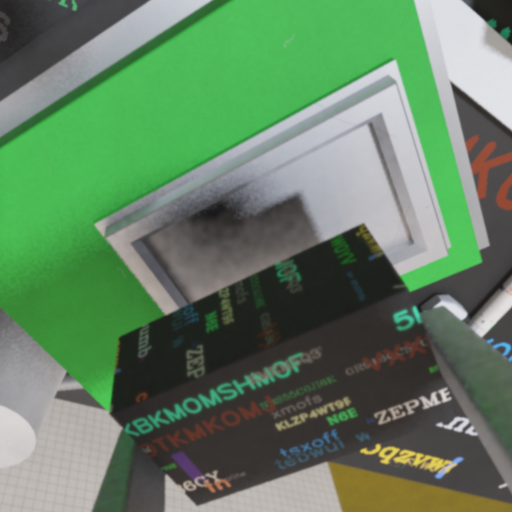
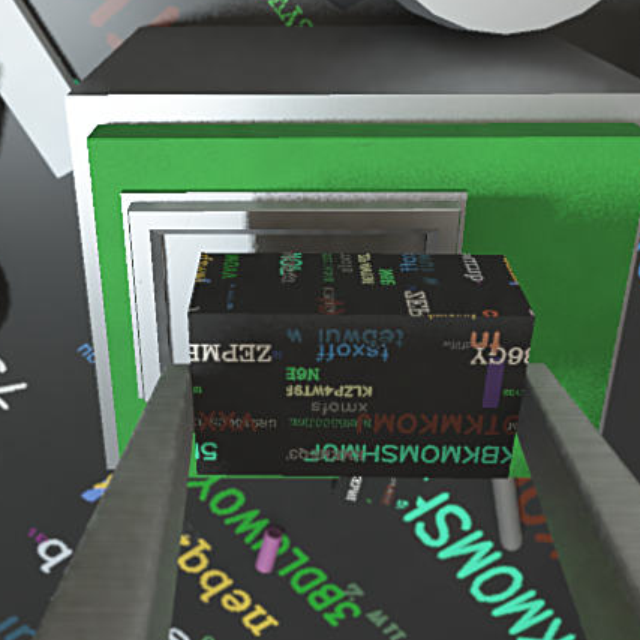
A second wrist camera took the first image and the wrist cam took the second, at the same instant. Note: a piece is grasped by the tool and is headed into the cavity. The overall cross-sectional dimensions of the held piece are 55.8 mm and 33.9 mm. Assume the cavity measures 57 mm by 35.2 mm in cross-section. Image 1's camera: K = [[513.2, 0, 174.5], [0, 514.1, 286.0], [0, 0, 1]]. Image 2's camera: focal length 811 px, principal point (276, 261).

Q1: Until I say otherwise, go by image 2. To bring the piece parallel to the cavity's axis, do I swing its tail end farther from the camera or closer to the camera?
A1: closer
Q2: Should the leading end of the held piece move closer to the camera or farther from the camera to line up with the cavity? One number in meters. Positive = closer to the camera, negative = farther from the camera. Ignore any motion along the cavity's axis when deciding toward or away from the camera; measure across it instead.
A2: -0.0054
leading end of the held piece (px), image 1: (266, 338)
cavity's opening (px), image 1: (280, 246)
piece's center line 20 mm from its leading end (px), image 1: (282, 406)
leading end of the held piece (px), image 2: (348, 331)
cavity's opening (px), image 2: (293, 311)
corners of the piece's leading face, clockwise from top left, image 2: (201, 251), (503, 254), (482, 403), (208, 400)
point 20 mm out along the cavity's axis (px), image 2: (295, 358)
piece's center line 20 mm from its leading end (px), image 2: (355, 392)
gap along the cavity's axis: 0.0203 m
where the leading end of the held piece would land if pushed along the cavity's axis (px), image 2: (341, 285)
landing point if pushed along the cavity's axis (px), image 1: (252, 282)
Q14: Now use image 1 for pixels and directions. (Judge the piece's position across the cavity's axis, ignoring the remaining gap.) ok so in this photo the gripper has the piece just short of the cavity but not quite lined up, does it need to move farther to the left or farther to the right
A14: farther to the right
